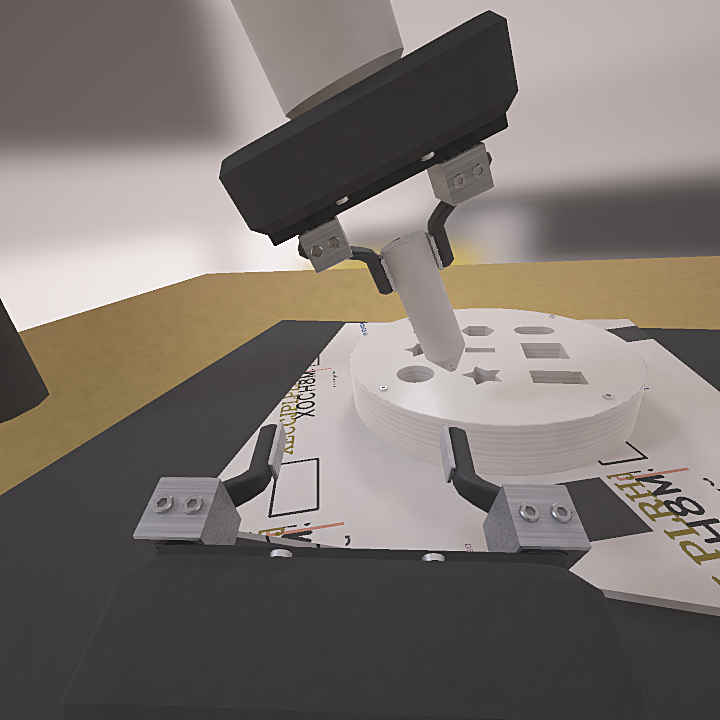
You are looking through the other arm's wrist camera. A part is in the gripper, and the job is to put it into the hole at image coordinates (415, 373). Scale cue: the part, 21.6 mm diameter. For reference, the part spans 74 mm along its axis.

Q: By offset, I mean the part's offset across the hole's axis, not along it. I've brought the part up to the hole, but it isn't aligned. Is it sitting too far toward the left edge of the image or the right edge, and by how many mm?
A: The right edge, 22.2 mm

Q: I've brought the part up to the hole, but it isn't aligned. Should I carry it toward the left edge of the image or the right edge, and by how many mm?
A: The left edge, 22.2 mm

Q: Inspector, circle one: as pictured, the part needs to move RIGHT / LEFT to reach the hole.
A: Left

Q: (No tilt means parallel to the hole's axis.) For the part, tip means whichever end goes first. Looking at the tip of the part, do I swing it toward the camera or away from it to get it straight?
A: Toward

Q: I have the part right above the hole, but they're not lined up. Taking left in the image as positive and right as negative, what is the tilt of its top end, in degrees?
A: 19°

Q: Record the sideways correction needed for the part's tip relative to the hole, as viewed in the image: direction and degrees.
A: Left, 19°

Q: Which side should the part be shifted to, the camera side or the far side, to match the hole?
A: The far side, 42.0 mm.

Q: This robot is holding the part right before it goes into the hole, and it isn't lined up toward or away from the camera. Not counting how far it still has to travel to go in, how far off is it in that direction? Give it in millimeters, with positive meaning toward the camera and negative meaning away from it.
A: +42.0 mm

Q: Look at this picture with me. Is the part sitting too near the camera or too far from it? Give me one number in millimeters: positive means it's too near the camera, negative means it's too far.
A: +42.0 mm
